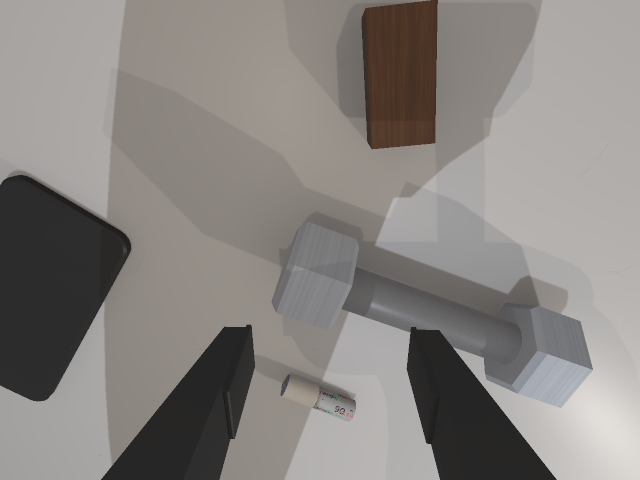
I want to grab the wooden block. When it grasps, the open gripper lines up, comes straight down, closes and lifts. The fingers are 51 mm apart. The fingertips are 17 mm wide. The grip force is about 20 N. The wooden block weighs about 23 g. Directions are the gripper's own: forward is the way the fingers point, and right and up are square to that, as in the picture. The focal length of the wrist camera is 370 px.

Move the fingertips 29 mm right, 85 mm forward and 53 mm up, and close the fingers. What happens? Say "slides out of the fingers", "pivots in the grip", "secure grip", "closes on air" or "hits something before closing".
secure grip

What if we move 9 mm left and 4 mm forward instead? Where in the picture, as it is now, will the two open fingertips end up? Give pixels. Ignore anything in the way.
(229, 337) and (379, 339)

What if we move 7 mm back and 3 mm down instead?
(250, 367) and (411, 370)

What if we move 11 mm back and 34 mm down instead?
(254, 446) and (405, 450)

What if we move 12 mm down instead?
(256, 374) and (405, 377)
